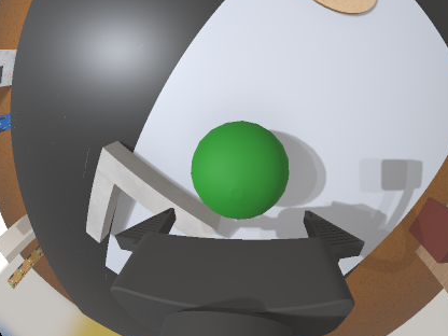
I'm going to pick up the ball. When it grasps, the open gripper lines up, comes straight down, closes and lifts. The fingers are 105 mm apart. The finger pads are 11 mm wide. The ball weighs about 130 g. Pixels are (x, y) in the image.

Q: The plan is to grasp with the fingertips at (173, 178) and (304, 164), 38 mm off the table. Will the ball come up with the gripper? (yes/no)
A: yes
